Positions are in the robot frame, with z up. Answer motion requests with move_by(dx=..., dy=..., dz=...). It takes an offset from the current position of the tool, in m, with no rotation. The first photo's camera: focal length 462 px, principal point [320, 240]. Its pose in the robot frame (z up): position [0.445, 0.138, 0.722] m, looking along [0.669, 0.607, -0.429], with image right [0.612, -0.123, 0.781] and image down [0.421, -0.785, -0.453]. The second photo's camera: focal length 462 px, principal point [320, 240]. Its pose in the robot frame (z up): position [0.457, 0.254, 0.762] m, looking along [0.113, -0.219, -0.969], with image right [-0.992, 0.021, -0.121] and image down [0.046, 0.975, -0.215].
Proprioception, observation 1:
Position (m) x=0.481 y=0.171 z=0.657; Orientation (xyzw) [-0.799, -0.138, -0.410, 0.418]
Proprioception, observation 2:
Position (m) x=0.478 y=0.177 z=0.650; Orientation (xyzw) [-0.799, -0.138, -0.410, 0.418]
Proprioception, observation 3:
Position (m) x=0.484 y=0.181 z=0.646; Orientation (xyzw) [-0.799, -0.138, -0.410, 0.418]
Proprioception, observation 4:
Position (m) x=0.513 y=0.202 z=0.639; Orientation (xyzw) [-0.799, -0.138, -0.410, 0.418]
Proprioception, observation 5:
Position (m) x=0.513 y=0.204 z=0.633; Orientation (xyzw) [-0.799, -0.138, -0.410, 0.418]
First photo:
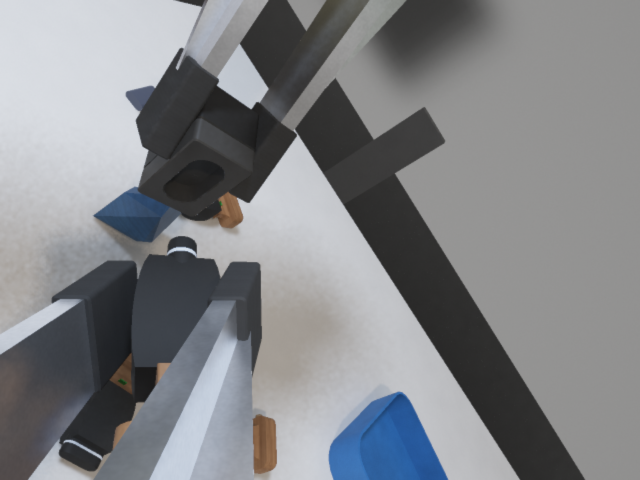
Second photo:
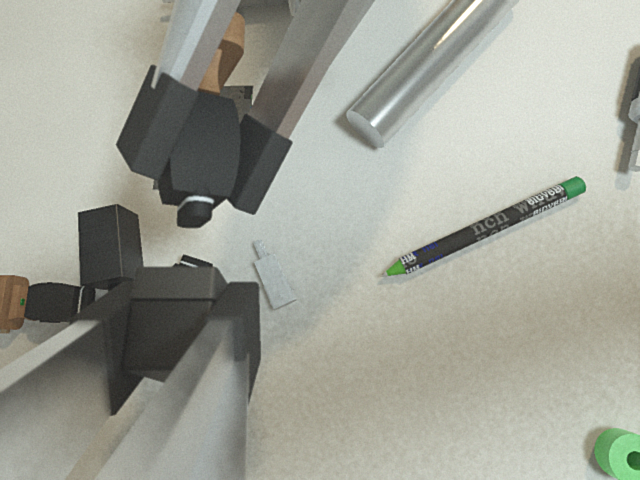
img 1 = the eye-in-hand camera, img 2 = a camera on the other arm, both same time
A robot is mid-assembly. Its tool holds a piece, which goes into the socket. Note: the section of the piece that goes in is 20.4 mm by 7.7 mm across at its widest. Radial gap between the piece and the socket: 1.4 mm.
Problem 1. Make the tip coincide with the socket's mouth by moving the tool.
move_by(dx=-0.004, dy=0.020, dz=0.009)
